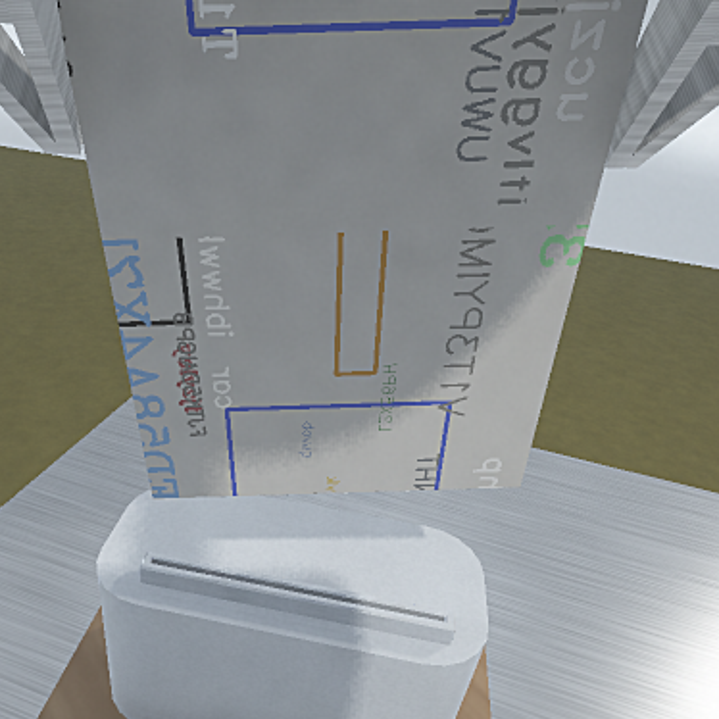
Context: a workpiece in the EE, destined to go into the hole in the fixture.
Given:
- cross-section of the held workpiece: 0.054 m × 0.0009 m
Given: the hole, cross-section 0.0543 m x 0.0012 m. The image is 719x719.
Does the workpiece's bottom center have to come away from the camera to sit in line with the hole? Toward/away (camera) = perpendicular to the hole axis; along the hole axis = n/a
Yes

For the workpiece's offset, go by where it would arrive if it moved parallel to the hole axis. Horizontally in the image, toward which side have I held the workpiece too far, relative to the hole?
The right.

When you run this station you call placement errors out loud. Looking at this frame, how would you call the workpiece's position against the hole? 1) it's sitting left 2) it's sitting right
2

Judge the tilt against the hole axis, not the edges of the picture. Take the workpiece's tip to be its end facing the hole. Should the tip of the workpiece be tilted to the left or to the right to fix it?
The tip should be tilted to the left.

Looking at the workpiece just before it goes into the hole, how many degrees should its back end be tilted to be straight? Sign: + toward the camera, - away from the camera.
-3°

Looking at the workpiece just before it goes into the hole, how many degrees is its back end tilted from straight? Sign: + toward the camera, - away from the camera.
+3°

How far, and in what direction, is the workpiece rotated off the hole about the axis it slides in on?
12 degrees counterclockwise

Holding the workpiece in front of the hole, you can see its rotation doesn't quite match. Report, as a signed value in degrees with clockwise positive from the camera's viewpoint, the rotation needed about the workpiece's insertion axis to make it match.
+12 degrees

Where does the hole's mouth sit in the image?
(295, 588)

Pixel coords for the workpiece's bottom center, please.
(336, 491)

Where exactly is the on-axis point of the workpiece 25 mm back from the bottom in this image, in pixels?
(341, 338)

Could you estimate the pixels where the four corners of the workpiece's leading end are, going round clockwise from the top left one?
(163, 495), (508, 484), (510, 488), (162, 499)

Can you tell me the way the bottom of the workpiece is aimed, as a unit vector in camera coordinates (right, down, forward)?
[0.03, 0.79, 0.61]

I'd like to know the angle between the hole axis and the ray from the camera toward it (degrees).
44

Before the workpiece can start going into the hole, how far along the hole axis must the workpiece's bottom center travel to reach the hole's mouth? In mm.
27.8 mm

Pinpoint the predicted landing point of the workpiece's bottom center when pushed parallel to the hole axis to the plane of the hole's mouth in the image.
(315, 618)
